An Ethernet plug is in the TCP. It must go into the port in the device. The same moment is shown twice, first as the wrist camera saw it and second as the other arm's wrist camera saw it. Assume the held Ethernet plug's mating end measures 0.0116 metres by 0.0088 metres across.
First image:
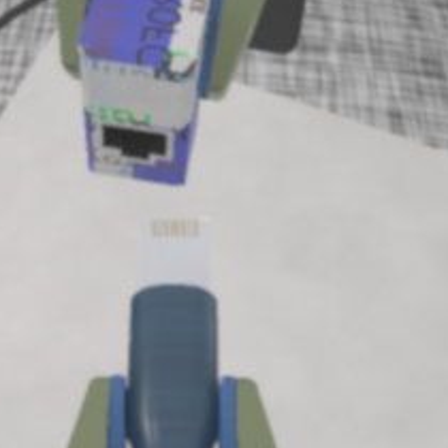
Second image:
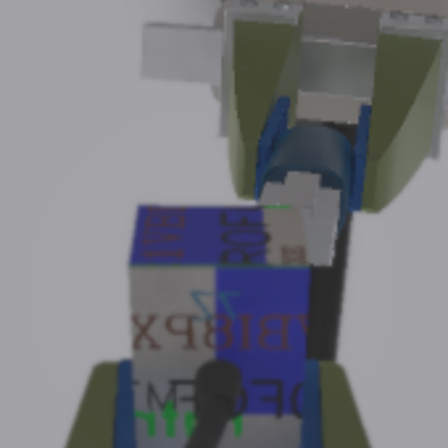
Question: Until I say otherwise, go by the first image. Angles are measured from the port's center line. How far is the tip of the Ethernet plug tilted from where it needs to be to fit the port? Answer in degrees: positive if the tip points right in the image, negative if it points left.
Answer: -9°
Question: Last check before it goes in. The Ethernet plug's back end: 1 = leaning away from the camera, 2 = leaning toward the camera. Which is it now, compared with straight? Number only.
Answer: 2
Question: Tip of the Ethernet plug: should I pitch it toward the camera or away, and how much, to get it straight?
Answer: Toward, 6°
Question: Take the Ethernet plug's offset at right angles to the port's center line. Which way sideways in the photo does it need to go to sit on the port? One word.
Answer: left
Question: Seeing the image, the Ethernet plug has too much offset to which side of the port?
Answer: The right
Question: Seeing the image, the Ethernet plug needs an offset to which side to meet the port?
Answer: The left
